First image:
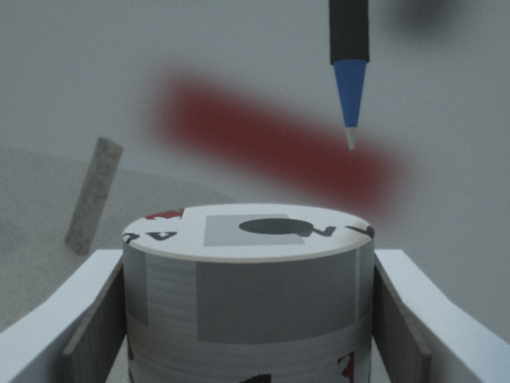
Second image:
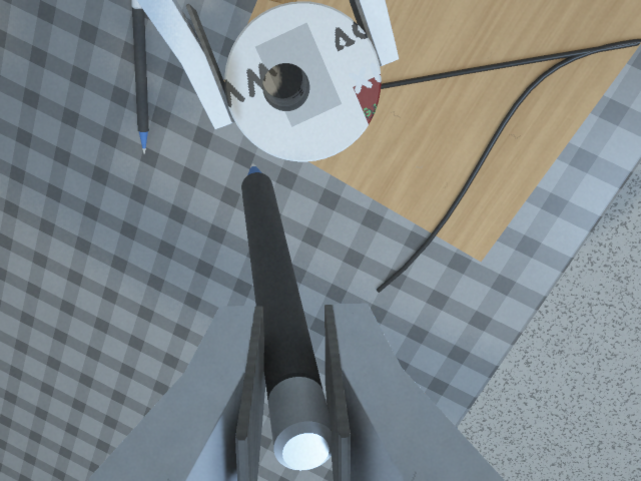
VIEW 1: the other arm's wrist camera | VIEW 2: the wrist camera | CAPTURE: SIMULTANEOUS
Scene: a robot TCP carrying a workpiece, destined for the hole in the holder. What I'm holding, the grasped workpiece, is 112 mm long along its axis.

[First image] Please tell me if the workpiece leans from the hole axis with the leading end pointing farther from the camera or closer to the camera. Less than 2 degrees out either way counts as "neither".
Closer

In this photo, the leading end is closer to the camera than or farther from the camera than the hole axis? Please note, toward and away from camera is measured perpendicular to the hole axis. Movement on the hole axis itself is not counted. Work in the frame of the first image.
Farther

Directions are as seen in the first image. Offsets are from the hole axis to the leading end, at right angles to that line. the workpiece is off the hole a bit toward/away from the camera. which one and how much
away, 16.7 mm

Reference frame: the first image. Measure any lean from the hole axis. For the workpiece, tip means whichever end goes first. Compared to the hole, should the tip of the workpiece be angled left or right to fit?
Left.

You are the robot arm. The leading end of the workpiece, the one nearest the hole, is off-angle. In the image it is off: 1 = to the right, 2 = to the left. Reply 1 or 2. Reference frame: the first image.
1

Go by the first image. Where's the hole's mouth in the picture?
(276, 225)

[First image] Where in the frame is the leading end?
(351, 149)

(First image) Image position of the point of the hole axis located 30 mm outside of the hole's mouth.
(275, 52)

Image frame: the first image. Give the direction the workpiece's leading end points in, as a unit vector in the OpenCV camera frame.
[0.02, 1.00, 0.01]

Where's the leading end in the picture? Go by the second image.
(253, 165)

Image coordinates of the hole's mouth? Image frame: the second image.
(286, 87)

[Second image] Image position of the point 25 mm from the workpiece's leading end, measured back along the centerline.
(259, 198)

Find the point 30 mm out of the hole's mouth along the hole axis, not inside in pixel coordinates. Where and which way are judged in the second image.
(290, 98)

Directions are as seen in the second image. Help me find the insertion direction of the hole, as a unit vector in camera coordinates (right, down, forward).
[-0.08, -0.30, 0.95]

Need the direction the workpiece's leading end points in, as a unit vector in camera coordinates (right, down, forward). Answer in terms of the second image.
[-0.15, -0.42, 0.90]

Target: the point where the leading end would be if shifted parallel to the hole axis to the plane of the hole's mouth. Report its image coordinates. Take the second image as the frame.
(253, 156)

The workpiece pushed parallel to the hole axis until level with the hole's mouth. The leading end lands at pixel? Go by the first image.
(350, 209)
